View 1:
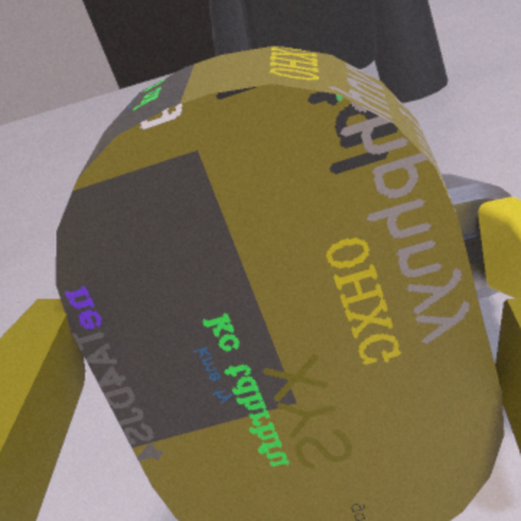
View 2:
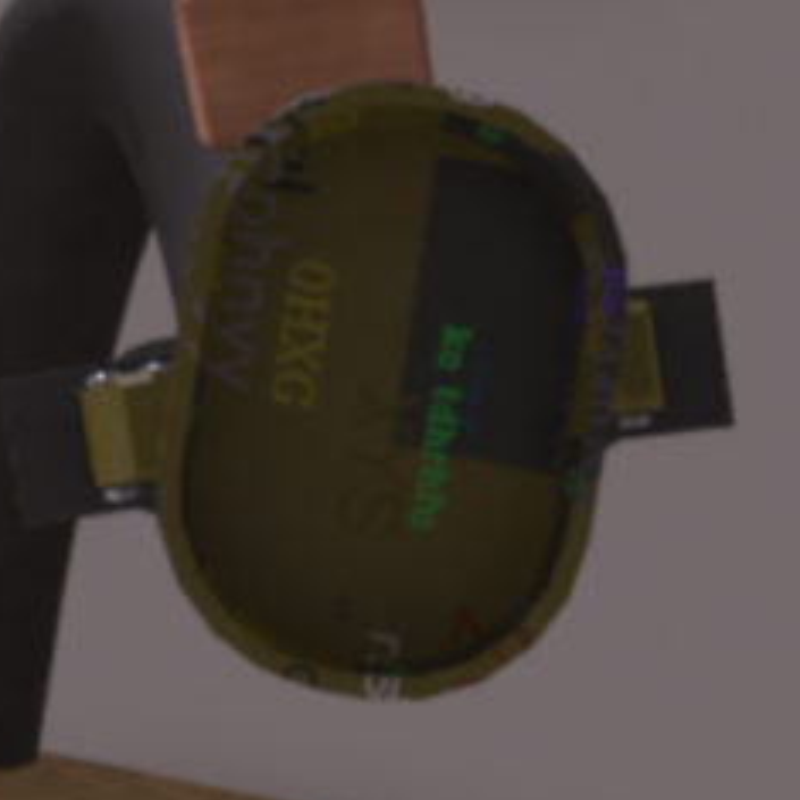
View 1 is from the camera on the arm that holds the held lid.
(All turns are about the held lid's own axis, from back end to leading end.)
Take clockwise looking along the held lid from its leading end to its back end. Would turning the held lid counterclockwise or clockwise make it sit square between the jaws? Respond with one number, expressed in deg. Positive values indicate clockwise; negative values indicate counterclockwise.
-18

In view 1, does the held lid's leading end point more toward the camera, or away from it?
away
